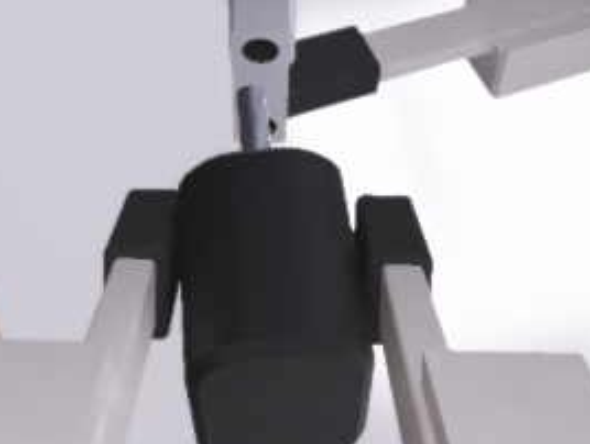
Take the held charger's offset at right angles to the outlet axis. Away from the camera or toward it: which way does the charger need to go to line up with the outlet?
toward
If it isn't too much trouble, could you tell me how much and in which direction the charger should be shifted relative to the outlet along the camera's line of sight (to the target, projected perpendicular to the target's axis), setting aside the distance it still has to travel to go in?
2.5 mm toward the camera
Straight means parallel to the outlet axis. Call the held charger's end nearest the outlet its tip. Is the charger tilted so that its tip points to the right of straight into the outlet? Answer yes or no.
no
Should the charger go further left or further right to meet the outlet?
right
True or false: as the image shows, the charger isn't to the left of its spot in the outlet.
False
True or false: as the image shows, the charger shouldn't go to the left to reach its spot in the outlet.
True
